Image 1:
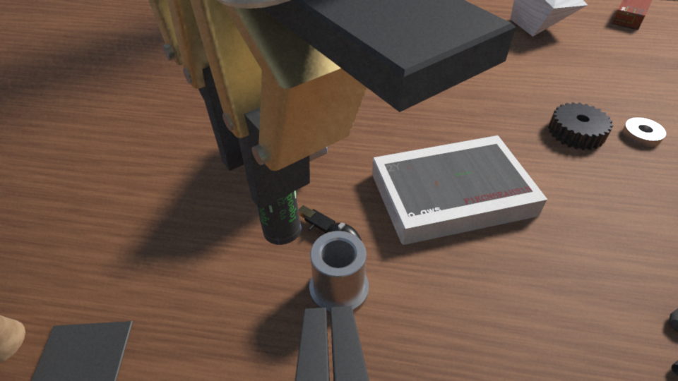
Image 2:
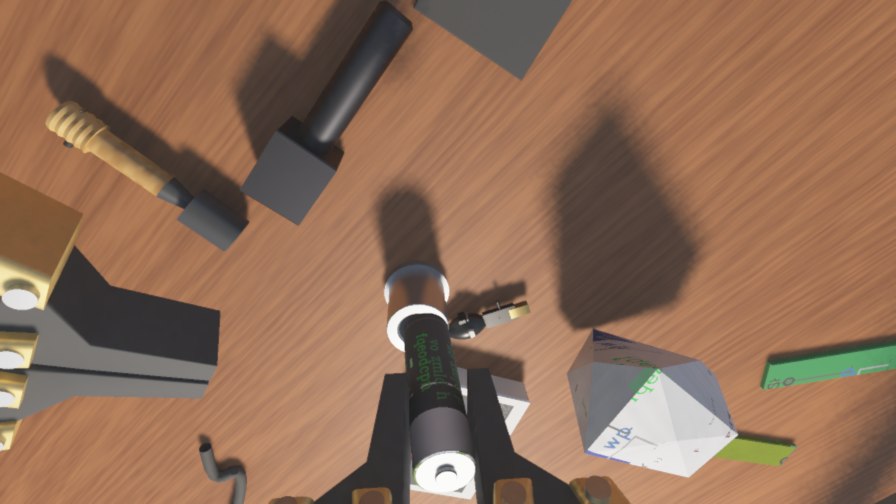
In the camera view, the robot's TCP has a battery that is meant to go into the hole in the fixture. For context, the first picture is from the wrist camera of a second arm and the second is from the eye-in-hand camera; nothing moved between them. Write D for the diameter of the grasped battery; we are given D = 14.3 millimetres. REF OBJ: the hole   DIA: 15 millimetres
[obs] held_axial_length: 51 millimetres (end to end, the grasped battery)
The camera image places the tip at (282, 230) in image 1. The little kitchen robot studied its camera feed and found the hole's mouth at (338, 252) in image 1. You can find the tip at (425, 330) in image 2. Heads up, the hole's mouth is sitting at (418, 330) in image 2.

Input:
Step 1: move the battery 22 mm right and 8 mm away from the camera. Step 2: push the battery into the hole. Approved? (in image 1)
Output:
Not yet. Swing the battery's back end 2.6° toward the camera, pivoting on its tip. Then make that move, and slide it straight in.
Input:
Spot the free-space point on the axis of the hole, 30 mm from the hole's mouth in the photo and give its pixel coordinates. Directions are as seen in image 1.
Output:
(336, 207)
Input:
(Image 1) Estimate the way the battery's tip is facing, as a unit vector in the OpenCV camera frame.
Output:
[0.05, 0.72, 0.69]
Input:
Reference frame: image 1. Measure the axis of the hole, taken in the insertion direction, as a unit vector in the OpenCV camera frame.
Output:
[0.02, 0.69, 0.72]
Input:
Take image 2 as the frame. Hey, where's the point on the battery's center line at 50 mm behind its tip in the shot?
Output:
(445, 473)
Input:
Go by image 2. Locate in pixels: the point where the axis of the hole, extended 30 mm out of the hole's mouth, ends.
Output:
(419, 385)
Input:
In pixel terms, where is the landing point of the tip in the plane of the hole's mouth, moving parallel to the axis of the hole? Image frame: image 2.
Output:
(422, 280)
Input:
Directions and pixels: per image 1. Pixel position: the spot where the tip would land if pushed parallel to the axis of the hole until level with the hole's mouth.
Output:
(289, 274)
